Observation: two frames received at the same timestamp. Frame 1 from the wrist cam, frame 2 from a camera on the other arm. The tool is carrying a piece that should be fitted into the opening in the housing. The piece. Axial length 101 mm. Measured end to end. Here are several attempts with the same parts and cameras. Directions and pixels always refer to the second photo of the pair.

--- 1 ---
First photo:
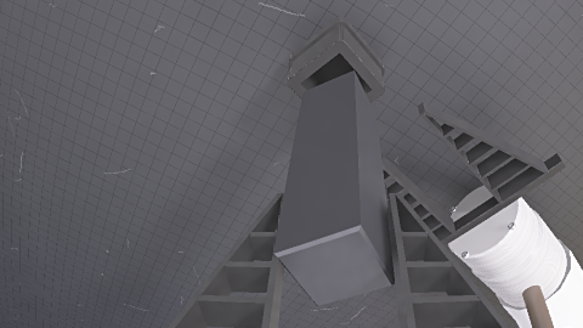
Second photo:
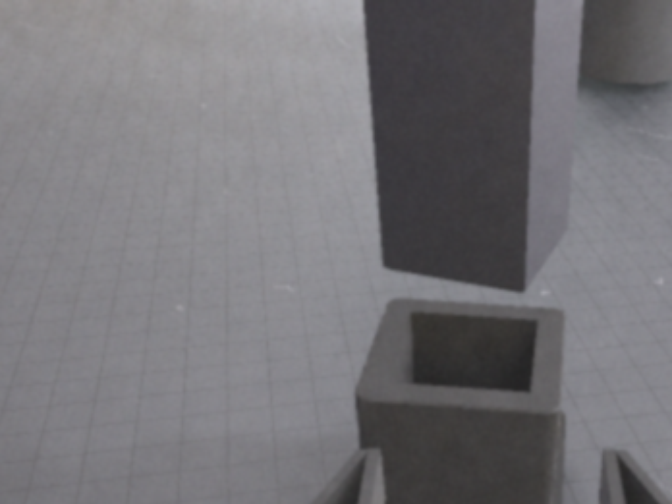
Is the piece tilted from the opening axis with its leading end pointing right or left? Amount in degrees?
1° right

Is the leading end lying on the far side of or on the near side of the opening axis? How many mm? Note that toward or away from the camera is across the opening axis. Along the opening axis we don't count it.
0.9 mm to the near side

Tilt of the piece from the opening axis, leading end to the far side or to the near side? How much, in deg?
0°

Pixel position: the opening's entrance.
[467, 349]

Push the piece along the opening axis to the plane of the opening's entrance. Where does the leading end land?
[477, 352]

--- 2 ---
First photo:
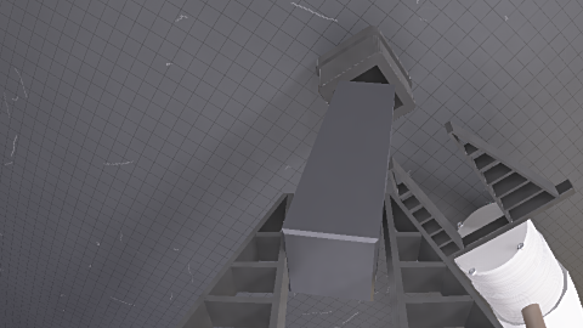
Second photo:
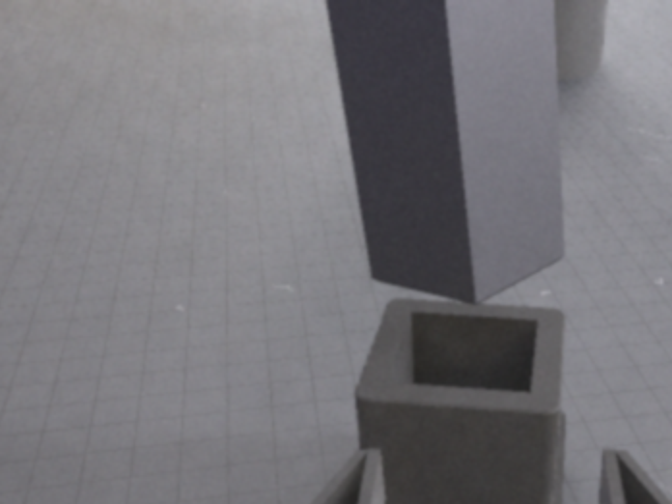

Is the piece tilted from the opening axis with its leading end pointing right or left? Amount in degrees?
6° right

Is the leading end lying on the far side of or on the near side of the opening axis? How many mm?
3.4 mm to the far side

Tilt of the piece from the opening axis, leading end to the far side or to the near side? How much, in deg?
7° to the near side

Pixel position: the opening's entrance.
[467, 349]

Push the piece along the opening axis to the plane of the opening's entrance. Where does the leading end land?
[468, 340]

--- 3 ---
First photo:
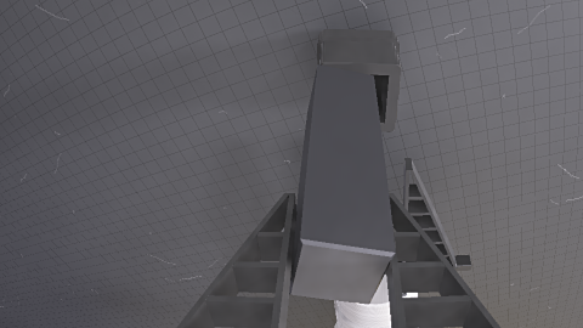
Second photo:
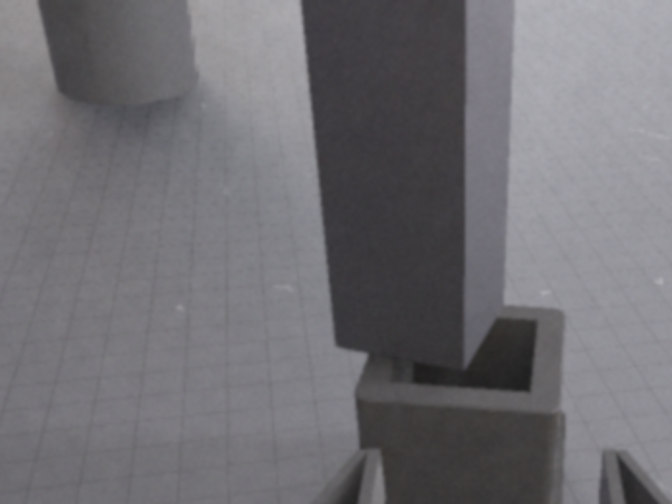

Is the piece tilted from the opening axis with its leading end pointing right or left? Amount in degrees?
0°

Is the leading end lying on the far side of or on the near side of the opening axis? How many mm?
5.1 mm to the far side

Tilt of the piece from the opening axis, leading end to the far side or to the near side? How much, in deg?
0°

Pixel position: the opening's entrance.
[467, 349]

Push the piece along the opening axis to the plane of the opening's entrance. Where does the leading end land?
[423, 335]

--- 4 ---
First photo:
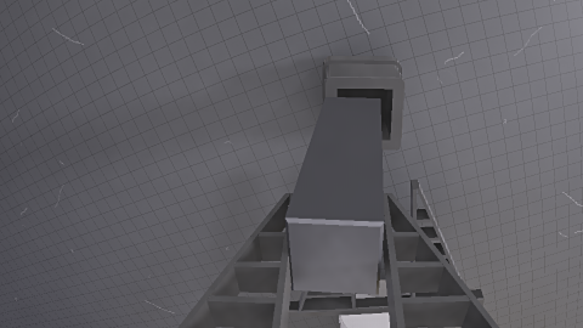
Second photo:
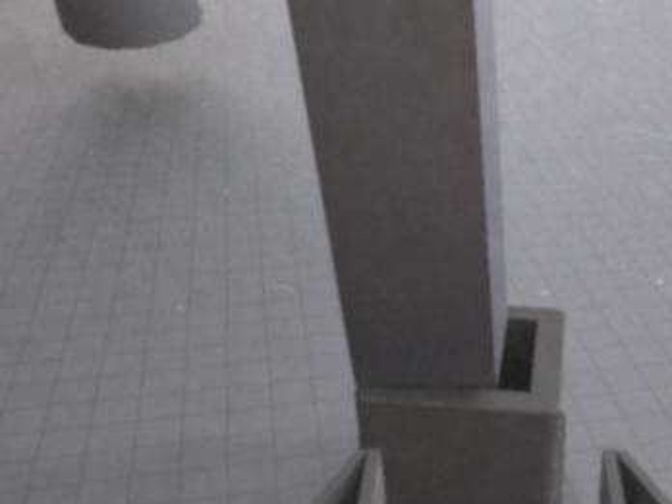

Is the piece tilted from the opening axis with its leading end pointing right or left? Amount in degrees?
4° right

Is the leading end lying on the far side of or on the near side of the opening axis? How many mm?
2.7 mm to the near side

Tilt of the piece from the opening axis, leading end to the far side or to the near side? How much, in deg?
0°

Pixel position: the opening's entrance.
[467, 349]

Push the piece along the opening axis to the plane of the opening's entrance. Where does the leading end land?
[435, 357]

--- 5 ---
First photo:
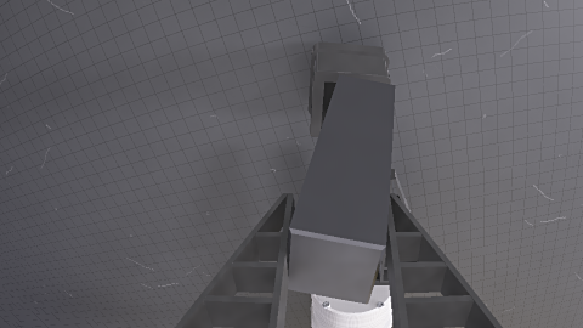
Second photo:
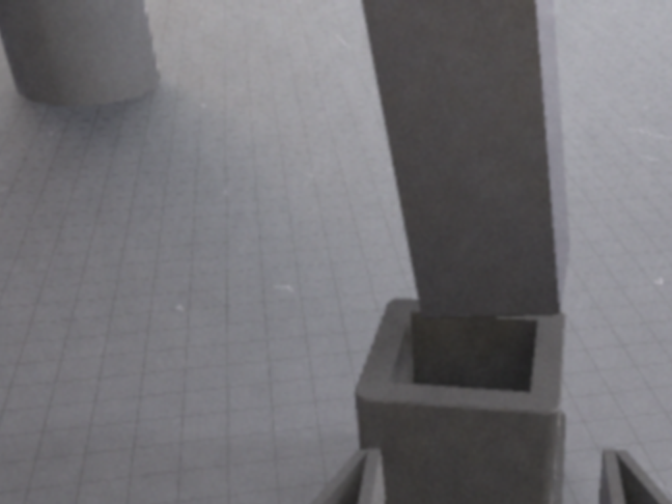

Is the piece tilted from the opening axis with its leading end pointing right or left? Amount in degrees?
8° right

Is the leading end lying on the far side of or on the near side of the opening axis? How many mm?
7.2 mm to the far side

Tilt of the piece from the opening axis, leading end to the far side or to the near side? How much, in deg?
0°

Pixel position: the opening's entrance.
[467, 349]

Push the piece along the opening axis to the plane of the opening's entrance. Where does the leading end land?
[497, 330]
